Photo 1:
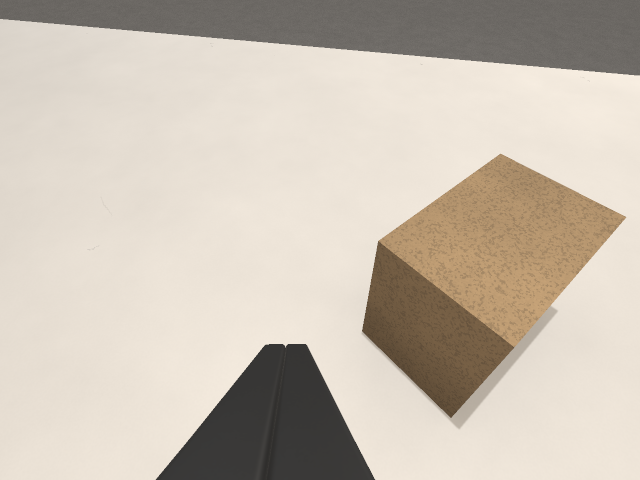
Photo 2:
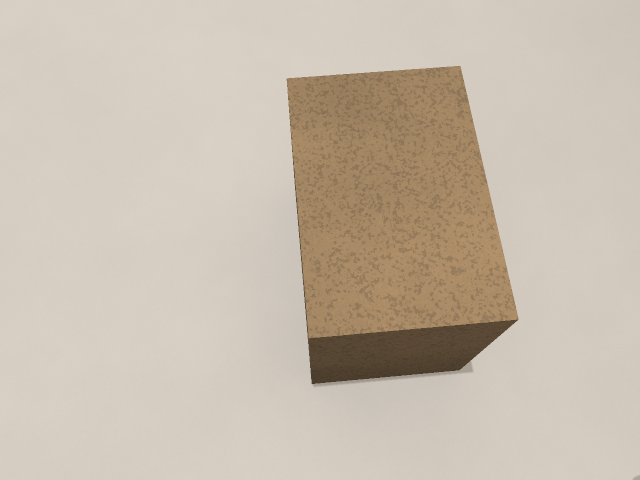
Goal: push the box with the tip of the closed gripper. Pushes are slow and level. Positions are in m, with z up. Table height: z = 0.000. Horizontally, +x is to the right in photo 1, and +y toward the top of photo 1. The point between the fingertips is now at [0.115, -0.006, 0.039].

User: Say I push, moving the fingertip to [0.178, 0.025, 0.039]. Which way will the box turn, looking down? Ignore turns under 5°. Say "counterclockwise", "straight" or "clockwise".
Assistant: straight
